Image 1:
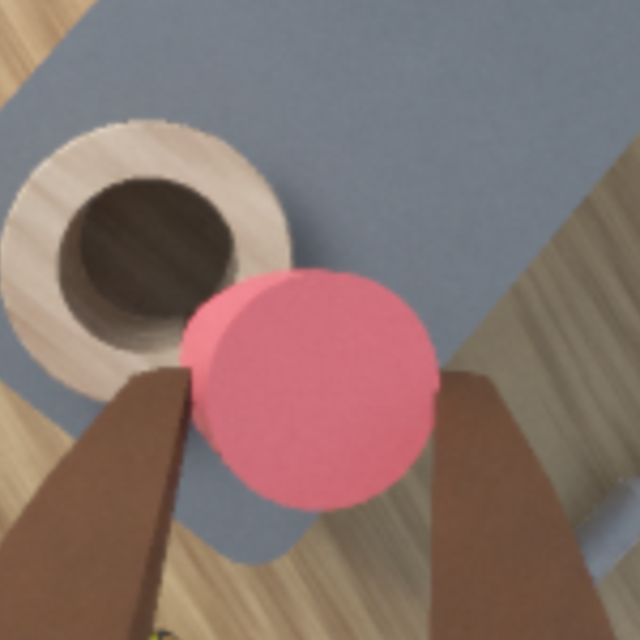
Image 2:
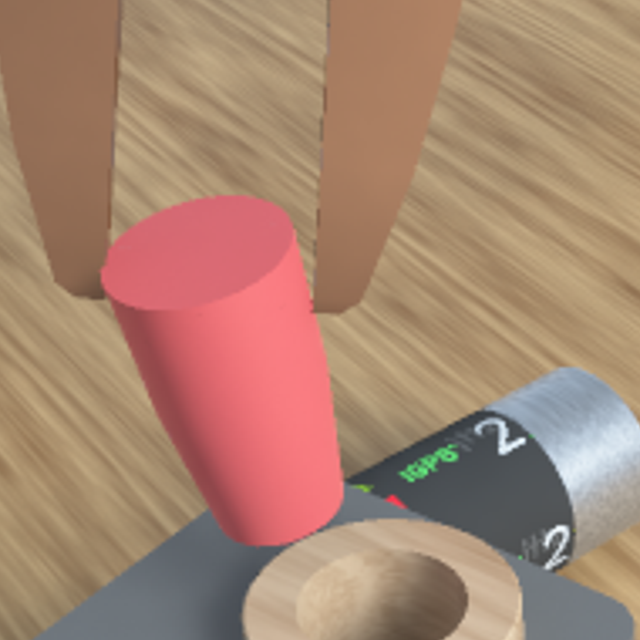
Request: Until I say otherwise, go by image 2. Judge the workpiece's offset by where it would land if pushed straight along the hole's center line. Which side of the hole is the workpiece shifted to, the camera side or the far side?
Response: The far side, 10.9 mm.
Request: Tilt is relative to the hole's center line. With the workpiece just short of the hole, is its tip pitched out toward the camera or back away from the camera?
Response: Back away from the camera
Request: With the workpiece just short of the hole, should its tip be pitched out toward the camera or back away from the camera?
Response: Out toward the camera
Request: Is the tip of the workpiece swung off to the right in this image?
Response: Yes.
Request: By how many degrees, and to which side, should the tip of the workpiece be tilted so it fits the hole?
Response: 9° to the left
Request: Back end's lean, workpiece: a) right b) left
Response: b
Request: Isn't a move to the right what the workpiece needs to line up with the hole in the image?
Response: Yes
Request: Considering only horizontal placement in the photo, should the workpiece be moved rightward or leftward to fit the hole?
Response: It should be moved rightward.
